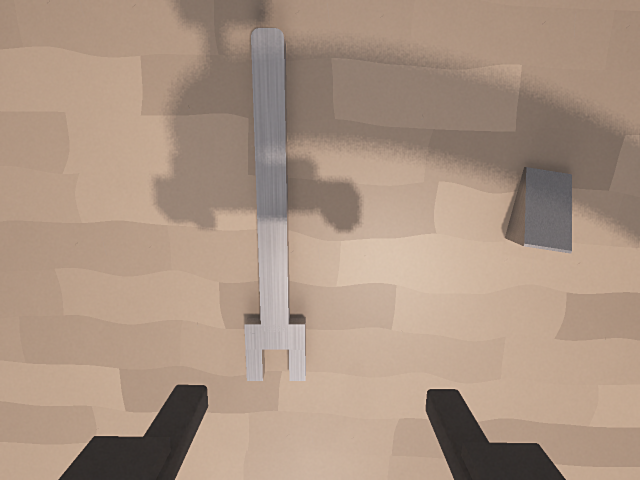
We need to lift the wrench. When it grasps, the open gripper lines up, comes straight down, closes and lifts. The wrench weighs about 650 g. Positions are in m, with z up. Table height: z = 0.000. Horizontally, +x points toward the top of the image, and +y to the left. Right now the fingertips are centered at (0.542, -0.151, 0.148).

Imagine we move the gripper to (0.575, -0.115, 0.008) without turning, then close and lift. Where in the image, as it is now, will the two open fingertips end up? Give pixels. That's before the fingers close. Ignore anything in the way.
(214, 238) and (327, 240)

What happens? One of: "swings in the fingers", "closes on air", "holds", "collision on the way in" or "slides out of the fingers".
holds
